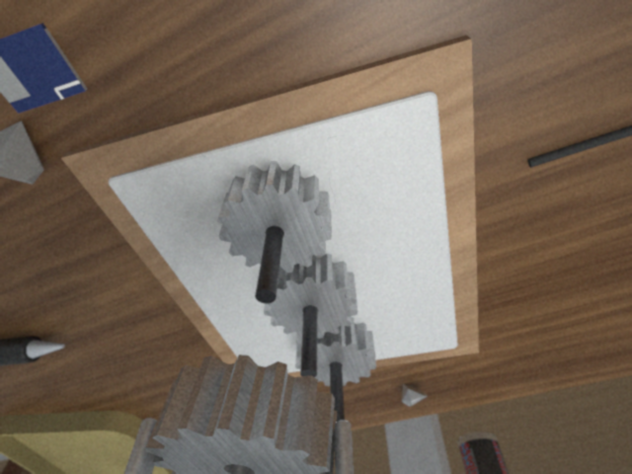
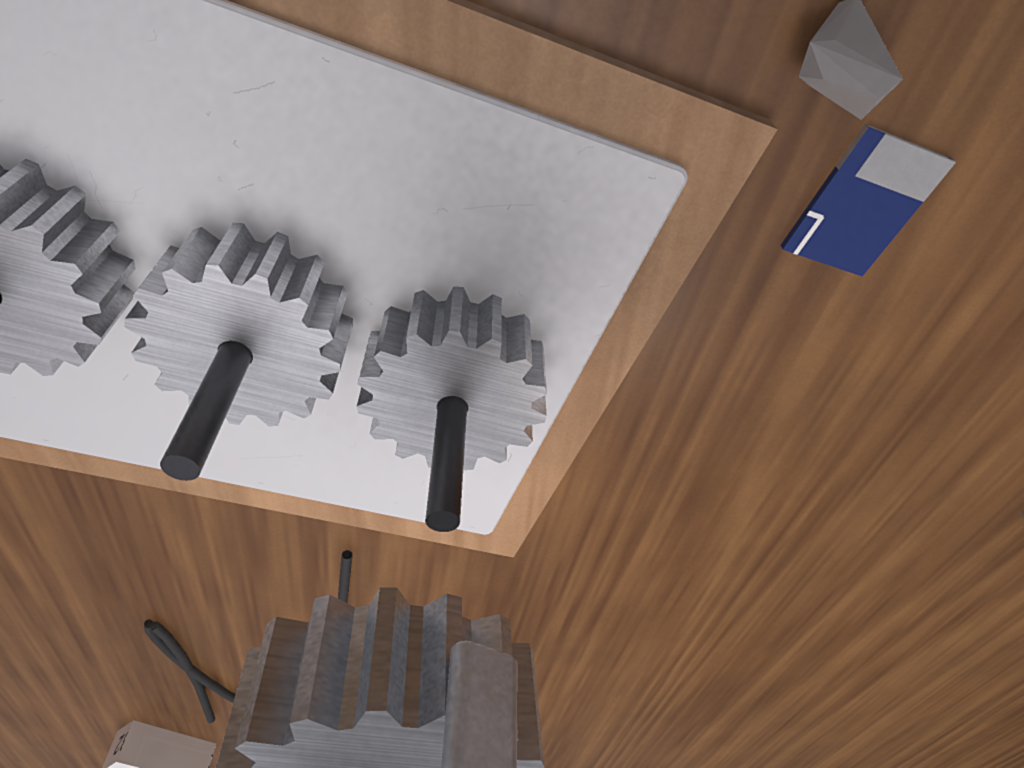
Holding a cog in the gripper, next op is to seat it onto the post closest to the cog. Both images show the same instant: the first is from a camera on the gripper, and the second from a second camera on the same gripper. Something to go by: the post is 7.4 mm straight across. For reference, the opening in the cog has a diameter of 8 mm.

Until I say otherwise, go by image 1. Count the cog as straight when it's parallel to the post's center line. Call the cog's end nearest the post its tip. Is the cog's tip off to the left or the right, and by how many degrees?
The right, 5°

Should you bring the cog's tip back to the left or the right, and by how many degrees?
The left, 5°

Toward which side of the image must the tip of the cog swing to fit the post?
Left

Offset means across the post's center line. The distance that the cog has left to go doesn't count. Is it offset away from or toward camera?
Away

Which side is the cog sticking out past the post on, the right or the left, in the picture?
right
